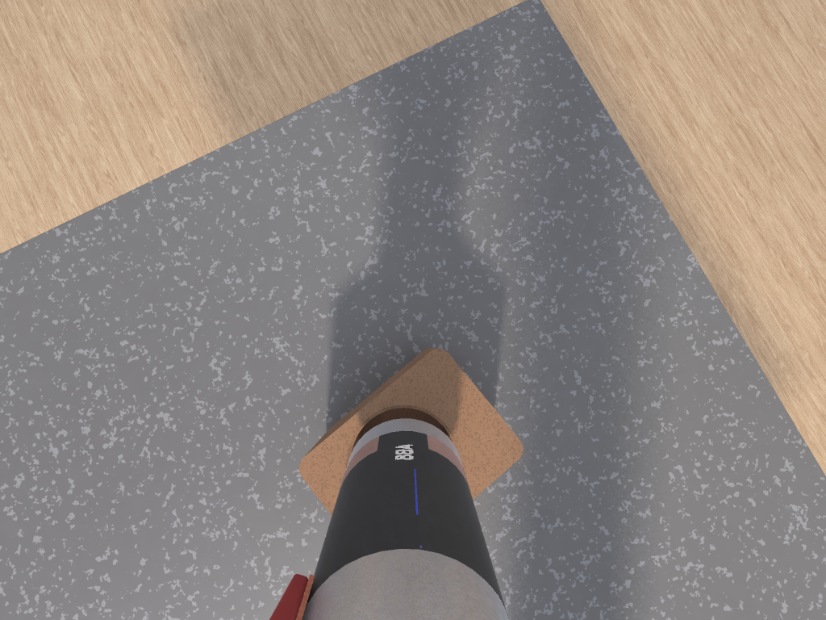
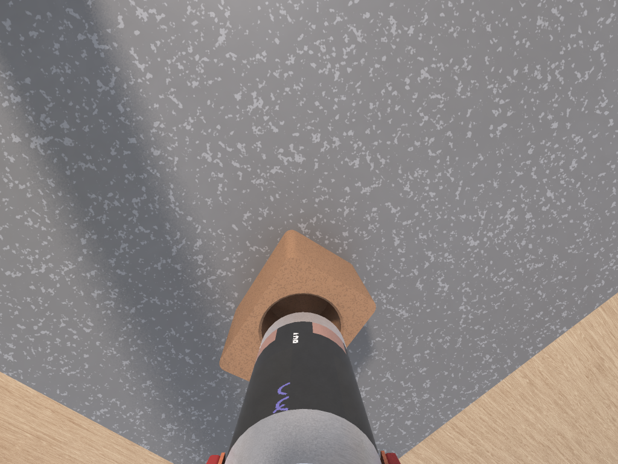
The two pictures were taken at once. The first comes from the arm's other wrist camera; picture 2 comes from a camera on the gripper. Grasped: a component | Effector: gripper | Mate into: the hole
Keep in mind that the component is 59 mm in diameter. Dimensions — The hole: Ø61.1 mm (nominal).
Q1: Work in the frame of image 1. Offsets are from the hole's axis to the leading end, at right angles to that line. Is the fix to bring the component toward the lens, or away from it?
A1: Away from the lens, 2 mm.
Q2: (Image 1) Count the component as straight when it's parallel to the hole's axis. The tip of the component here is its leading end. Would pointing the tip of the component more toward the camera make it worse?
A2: Yes
